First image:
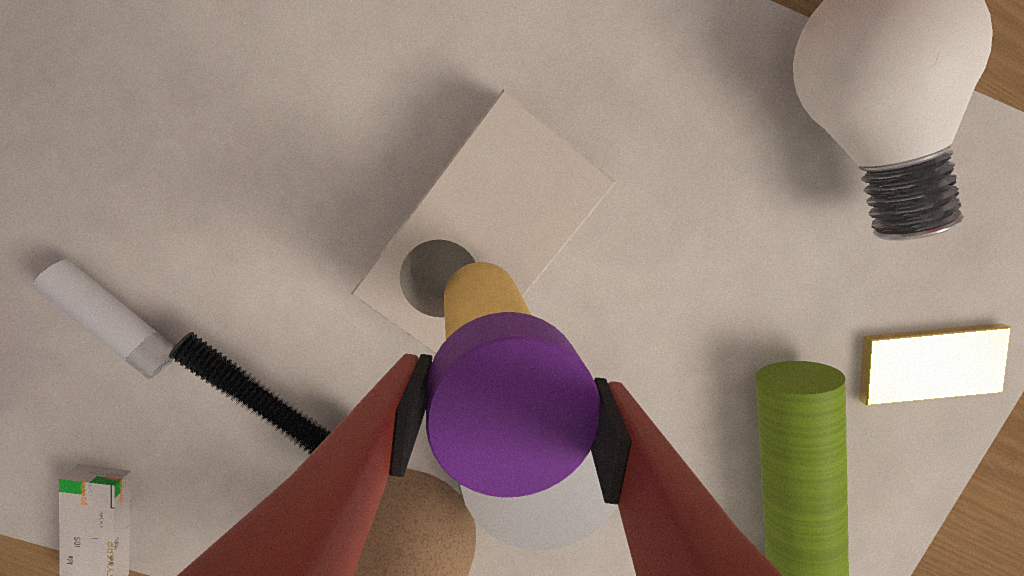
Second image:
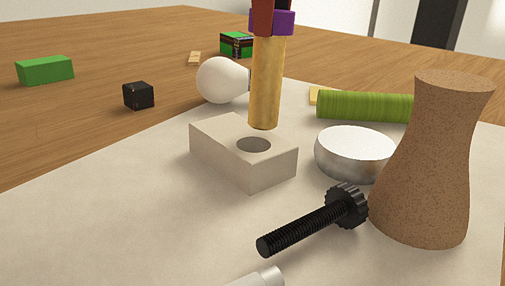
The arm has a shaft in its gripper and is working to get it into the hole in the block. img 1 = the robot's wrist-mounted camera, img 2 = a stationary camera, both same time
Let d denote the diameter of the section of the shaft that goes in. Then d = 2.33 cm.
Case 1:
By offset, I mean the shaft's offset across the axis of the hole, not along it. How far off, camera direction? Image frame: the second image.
12.7 mm too far from the camera.
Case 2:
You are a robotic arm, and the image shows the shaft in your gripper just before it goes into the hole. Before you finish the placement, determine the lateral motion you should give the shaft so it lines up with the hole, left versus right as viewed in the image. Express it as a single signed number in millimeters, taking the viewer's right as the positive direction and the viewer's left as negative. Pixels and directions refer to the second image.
-6.0 mm
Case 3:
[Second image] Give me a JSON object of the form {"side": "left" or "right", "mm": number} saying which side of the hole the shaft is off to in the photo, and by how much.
{"side": "right", "mm": 6.0}
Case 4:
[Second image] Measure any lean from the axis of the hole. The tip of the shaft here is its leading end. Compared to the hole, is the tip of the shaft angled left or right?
Left.
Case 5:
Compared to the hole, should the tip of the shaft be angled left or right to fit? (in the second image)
Right.
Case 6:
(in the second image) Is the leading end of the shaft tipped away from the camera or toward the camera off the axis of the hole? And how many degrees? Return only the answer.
toward, 5 deg
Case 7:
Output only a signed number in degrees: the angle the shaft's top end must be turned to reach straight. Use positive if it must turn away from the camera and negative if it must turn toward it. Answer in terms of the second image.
-5
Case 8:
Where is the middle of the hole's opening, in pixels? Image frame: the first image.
x=439, y=279
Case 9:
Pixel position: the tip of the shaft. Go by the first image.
x=480, y=296
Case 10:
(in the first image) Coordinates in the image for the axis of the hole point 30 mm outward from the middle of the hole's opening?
x=430, y=302
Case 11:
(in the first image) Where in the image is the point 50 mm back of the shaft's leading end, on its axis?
x=496, y=351
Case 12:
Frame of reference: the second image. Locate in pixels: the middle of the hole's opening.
x=253, y=144
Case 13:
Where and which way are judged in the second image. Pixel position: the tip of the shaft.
x=262, y=126
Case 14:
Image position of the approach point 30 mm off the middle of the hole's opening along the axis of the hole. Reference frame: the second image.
x=255, y=107
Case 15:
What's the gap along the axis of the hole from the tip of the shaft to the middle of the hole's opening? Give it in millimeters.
9.7 mm
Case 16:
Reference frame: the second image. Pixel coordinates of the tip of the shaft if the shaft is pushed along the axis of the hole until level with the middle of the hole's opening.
x=261, y=137
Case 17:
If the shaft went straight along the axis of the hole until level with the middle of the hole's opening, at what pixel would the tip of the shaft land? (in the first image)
x=480, y=289
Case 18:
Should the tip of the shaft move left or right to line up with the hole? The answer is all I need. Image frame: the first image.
left
